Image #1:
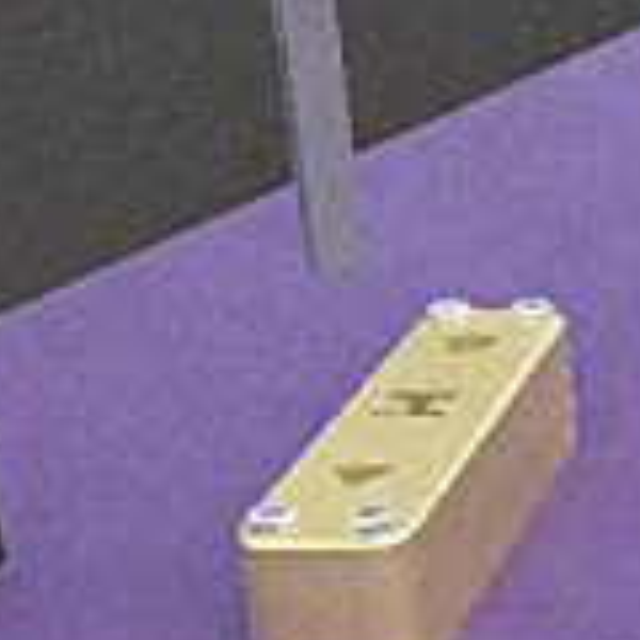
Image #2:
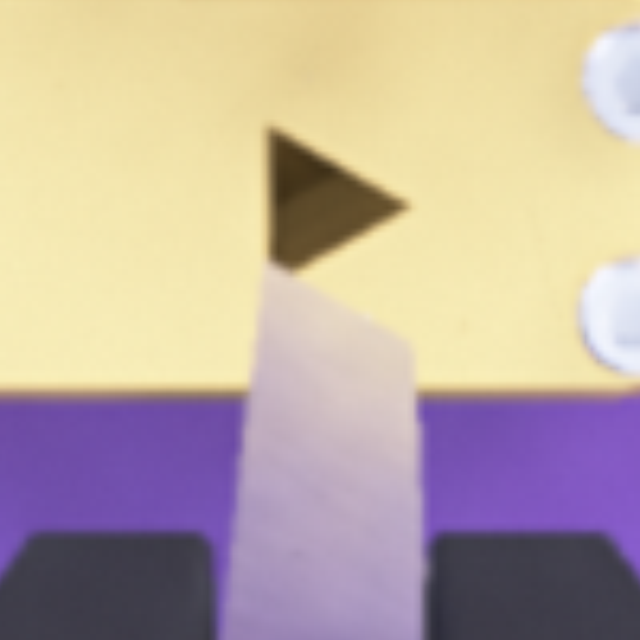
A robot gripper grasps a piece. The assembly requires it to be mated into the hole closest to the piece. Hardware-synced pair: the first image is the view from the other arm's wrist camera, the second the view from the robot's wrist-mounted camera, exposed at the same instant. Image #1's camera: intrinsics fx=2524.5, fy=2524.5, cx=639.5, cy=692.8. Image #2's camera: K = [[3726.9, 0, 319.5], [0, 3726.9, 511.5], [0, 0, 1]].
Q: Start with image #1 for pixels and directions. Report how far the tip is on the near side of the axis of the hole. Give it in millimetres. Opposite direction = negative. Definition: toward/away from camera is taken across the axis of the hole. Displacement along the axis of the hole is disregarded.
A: 0.0
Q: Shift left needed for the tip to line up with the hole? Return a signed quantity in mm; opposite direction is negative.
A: -0.2
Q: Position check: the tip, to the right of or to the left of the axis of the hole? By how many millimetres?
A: 0.2 mm left
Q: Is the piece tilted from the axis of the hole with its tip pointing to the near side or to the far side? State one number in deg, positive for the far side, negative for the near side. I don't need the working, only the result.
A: 0
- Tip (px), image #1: (331, 270)
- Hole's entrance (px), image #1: (360, 473)
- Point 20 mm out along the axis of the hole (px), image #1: (341, 331)
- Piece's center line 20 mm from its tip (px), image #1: (310, 116)
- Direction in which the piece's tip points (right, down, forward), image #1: [0.08, 0.90, 0.44]
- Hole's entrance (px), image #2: (315, 206)
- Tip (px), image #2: (313, 343)
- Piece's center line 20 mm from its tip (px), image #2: (307, 463)
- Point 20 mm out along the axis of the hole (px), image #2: (313, 296)
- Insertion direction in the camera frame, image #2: [0.00, -0.31, 0.95]
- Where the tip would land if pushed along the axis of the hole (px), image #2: (317, 209)
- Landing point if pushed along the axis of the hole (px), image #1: (359, 473)
